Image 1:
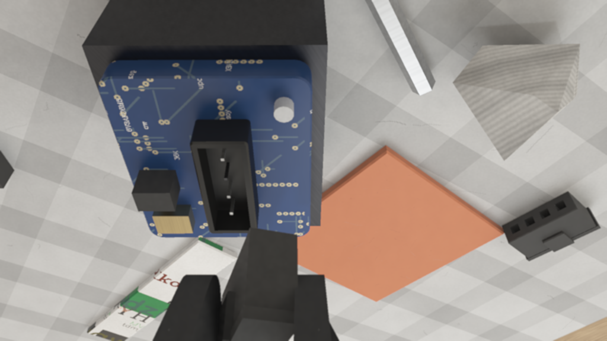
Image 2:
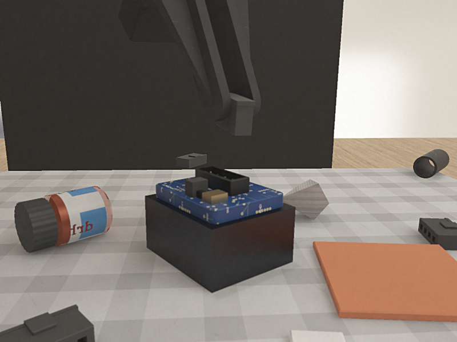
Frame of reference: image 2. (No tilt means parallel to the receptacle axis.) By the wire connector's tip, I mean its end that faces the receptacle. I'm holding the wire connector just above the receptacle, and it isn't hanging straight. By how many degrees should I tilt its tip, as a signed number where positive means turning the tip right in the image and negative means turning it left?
3°
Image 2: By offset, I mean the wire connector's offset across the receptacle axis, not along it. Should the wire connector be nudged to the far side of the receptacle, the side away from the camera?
No
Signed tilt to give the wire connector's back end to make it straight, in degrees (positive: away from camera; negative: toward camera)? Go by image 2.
+4°
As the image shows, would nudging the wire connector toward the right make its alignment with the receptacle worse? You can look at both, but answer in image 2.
Yes
